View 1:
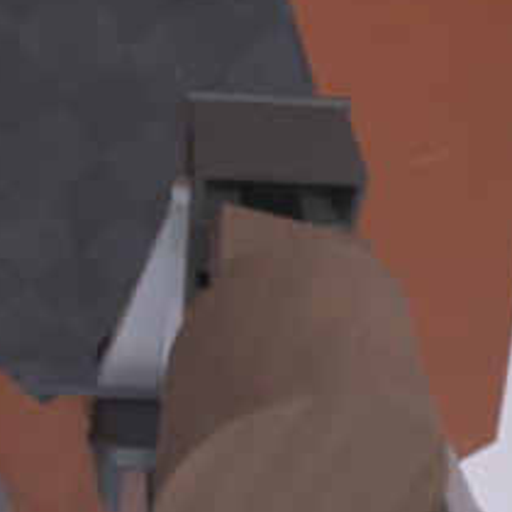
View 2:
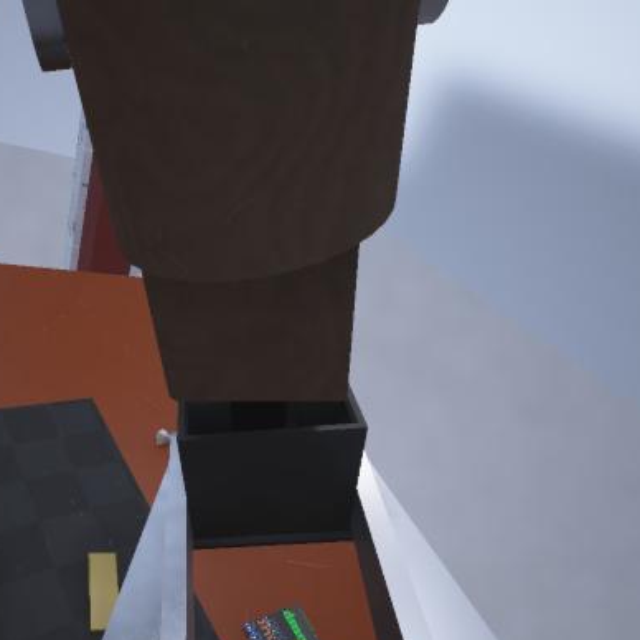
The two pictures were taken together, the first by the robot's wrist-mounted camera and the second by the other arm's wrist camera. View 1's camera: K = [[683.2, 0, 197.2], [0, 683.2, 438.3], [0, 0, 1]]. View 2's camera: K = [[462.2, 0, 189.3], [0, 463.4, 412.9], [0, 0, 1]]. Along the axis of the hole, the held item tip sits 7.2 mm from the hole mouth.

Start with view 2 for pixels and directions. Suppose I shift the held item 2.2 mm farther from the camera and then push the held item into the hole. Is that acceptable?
No. Swing the held item's rear end 3° right, pivoting on its tip. Turn it 11° counterclockwise, as seen from its rear end. Then make that move, and push it straight in.
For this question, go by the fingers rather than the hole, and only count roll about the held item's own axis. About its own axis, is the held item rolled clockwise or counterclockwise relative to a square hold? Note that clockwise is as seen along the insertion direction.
clockwise
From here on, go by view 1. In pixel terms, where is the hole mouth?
(270, 250)
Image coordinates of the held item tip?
(271, 279)
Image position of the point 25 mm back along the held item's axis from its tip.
(278, 362)
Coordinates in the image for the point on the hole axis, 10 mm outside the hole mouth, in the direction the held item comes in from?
(274, 279)
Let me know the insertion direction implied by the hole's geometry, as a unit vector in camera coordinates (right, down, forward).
[-0.02, -0.77, 0.64]
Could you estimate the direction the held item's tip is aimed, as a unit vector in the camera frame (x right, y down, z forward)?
[0.02, -0.76, 0.65]
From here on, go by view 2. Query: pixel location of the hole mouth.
(260, 379)
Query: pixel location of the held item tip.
(261, 355)
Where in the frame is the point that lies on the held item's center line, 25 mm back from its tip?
(253, 224)
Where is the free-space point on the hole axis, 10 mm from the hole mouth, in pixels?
(260, 337)
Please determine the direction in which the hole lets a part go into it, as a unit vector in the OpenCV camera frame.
[0.11, 0.77, 0.63]
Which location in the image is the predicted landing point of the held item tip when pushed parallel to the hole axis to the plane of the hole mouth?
(261, 385)
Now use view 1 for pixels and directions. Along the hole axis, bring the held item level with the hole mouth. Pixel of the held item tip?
(268, 258)
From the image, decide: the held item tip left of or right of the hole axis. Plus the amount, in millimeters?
0.6 mm left
